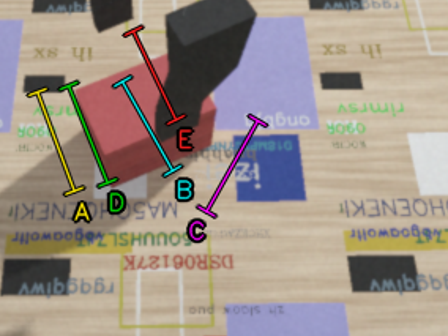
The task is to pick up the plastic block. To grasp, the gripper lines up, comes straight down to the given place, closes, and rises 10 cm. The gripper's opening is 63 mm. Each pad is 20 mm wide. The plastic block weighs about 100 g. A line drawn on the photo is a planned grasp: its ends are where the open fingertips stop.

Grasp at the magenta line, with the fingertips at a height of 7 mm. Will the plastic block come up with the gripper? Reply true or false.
false
